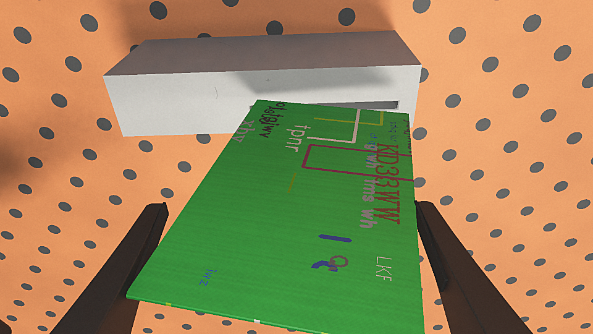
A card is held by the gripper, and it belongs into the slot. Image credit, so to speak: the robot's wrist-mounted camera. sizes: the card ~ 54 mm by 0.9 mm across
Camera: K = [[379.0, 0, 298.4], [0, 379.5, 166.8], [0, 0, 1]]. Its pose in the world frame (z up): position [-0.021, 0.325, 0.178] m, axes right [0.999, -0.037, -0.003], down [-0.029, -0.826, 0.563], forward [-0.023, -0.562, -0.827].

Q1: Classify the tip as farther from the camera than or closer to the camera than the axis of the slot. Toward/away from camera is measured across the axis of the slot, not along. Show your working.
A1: Tip at (330, 107), slot at (323, 107)
Gap along the axis ≈ 8.4 mm
Pushed straight in, it lands at (329, 97)
Its miss has a component of 9.3 px closer to the camera
Scale that way ≈ 2.44 px/mm
Offset = 9.3 / 2.44 = 3.8 mm
=> closer

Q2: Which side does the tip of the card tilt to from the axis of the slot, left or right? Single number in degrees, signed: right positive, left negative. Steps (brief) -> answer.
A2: Tip at (330, 107)
50 mm back along its center line: (304, 194)
If it were straight, that would be at (344, 194)
The difference has a component of 39.6 px left
At about 4.03 px/mm, that's 39.6 / 4.03 = 9.8 mm
Its tail end leans asin(9.8 / 50) = 11° that way, so its tip points right
=> +11

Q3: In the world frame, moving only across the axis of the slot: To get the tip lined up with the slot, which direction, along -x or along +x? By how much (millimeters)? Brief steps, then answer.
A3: Move right ≈ -2.6 mm, along [0.99, 0.13, 0.00]
Move farther from the camera ≈ 3.8 mm, along [0.13, -0.99, 0.00]
x: -2.6 × 0.99 + 3.8 × 0.13 = -2.1 mm
=> -x, 2.1 mm

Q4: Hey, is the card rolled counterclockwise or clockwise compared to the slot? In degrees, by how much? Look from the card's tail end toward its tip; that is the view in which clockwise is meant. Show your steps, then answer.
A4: Across its tip, its midline runs from (261, 100) to (404, 114)
Matched to the slot, that would run from (261, 103) to (404, 111)
So it's rolled about 2° clockwise
=> clockwise, 2 degrees

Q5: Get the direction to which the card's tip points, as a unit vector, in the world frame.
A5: [0.20, 0.01, -0.98]

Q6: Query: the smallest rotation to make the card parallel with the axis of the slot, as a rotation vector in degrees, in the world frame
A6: [-1, 11, 0]

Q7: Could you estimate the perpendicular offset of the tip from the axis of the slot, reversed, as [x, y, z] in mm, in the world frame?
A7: [-2.1, -4.1, 0.0]
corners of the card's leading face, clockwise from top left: (261, 99), (404, 112), (404, 115), (261, 101)
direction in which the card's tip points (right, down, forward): [0.20, -0.57, 0.80]
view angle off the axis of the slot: 26 degrees
